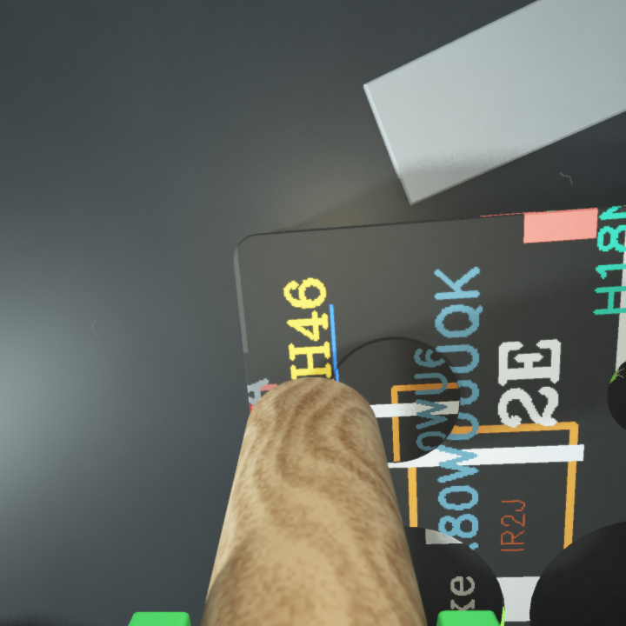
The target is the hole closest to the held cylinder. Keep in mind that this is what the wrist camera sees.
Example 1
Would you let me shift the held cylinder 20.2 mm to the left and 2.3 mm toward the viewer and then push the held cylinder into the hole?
Not yet. That move goes the wrong way. Swing the held cylinder's back end 10° toward the viewer, pivoting on its leading end. Move the held cylinder 20.2 mm to the right and 2.3 mm toward the viewer. Then slide it straight in.
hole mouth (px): (393, 404)
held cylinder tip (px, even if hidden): (312, 429)
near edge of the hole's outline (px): (387, 341)
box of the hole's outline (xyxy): [327, 340, 460, 464]
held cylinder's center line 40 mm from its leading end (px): (313, 595)
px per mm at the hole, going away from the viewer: 3.8
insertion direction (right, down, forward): [0.05, -0.20, 0.98]
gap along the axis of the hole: 4.7 mm
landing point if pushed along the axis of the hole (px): (313, 420)
